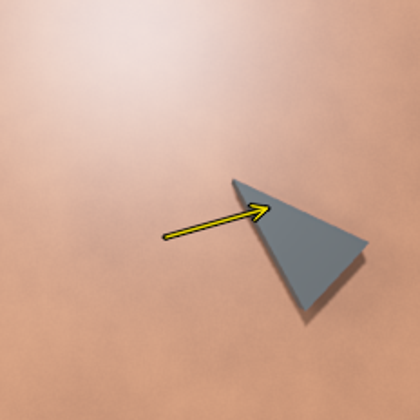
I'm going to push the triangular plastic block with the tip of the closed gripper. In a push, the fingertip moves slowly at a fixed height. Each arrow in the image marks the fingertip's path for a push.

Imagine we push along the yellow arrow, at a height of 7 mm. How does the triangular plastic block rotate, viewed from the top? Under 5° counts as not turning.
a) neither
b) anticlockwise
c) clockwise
c
